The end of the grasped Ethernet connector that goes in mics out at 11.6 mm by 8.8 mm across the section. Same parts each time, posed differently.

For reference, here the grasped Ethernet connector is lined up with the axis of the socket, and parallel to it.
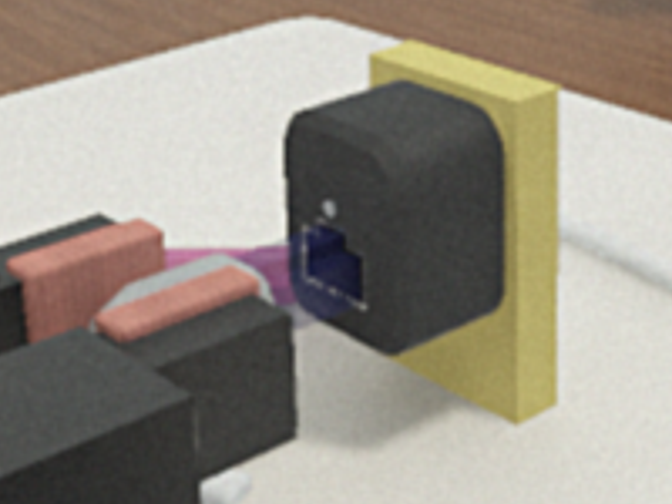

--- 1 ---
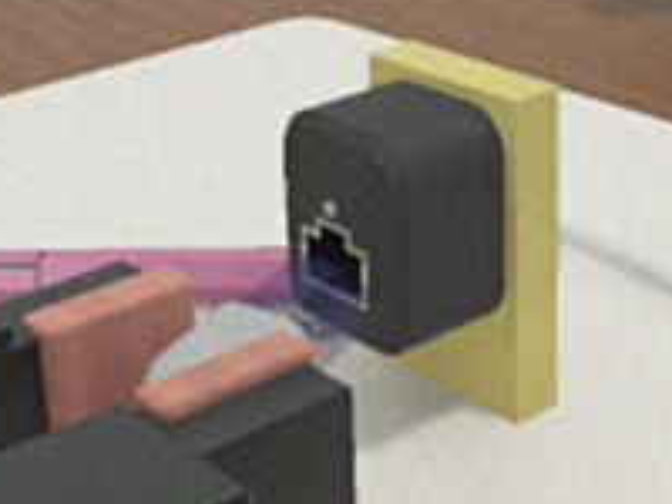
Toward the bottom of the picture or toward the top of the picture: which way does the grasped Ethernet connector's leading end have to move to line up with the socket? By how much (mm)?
Up, 3.4 mm
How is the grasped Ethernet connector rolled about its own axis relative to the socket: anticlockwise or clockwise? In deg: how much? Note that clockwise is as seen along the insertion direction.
Clockwise, 6 degrees
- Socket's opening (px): [334, 267]
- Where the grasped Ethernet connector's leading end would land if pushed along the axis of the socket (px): [374, 279]

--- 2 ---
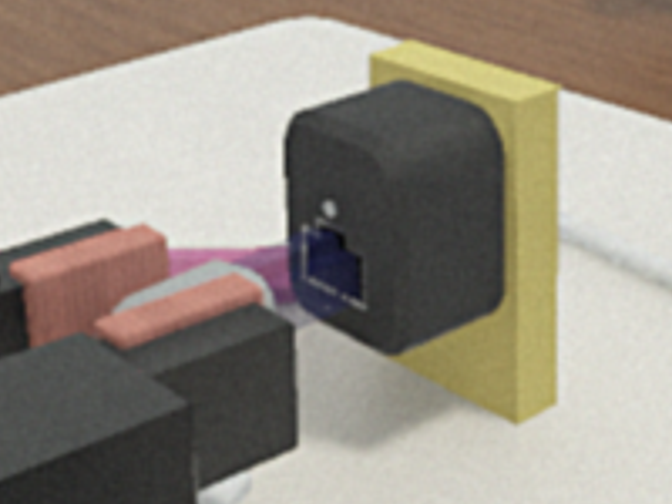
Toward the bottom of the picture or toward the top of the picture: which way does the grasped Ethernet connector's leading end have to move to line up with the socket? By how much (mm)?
Down, 0.1 mm
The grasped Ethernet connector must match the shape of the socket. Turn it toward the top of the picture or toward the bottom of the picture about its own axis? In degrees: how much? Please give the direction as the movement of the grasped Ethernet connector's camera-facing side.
Down, 7 degrees
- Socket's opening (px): [334, 267]
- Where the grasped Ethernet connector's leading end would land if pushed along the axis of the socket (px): [333, 267]

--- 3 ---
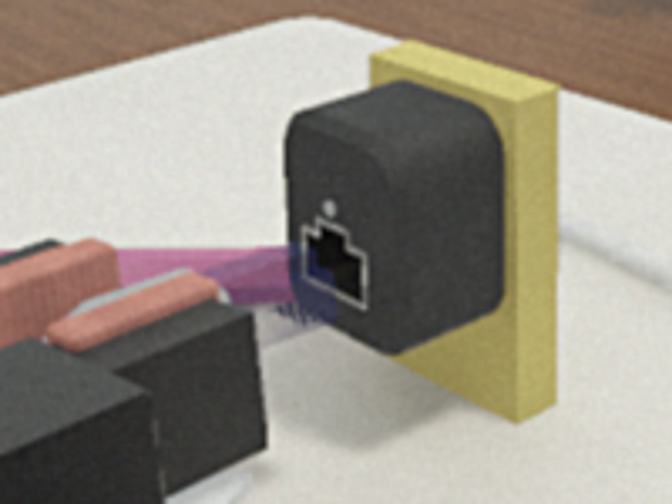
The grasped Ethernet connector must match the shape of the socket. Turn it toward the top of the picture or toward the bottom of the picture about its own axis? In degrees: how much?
Down, 5 degrees
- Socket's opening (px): [334, 267]
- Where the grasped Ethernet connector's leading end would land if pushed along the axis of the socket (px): [362, 263]

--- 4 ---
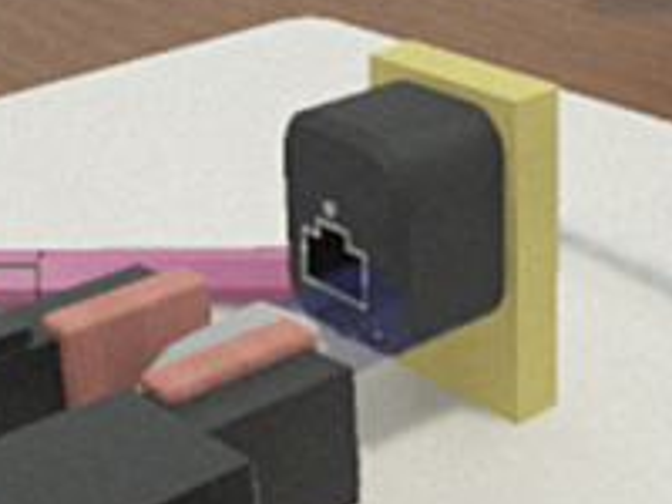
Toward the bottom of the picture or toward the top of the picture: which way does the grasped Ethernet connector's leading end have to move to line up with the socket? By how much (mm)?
Up, 6.8 mm
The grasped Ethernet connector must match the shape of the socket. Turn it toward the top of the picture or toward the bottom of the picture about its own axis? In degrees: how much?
Down, 2 degrees
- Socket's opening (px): [334, 267]
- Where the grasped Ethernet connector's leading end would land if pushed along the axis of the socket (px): [401, 296]

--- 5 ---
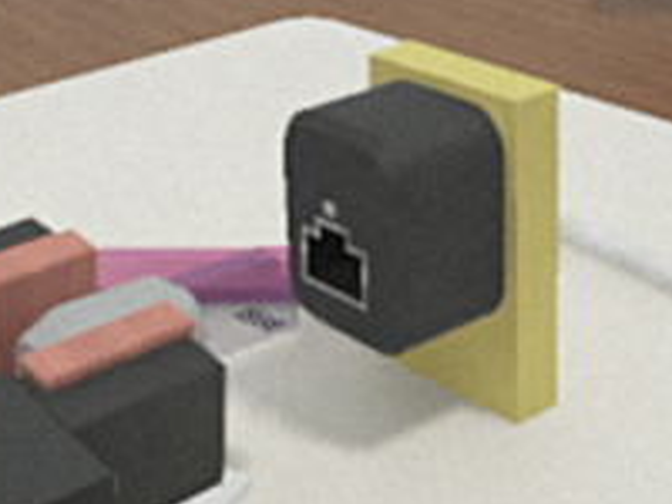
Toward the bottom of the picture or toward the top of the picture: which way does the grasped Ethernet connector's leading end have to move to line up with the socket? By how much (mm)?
0.0 mm
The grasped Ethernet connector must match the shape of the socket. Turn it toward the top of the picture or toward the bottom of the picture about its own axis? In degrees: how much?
Down, 4 degrees
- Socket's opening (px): [334, 267]
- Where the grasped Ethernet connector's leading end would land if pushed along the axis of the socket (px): [334, 267]

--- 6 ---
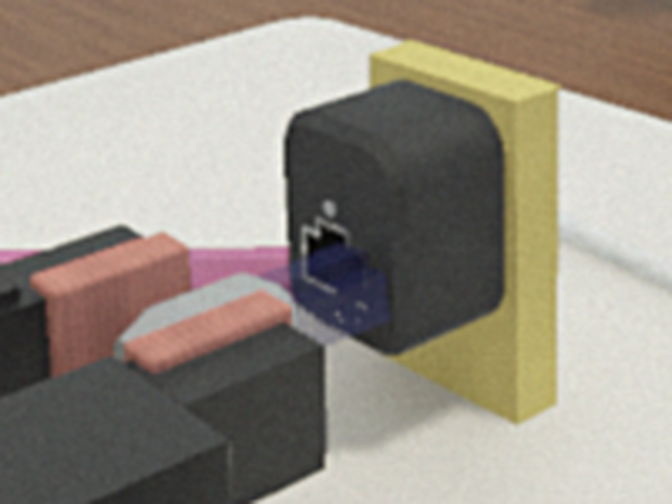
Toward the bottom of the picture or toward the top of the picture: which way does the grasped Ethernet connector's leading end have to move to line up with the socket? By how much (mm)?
Up, 3.5 mm
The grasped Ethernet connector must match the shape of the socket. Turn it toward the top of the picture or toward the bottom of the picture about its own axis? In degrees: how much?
Down, 6 degrees
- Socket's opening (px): [334, 267]
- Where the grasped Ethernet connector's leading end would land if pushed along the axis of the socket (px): [360, 285]

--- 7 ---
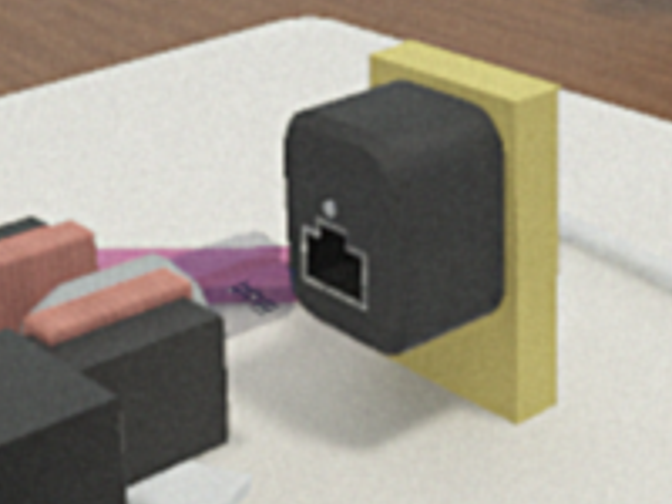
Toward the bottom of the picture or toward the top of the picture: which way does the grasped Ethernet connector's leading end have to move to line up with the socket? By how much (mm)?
Down, 2.5 mm
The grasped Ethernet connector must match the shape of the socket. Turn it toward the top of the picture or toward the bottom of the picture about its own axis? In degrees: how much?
Up, 10 degrees
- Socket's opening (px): [334, 267]
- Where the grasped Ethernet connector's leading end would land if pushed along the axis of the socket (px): [312, 255]
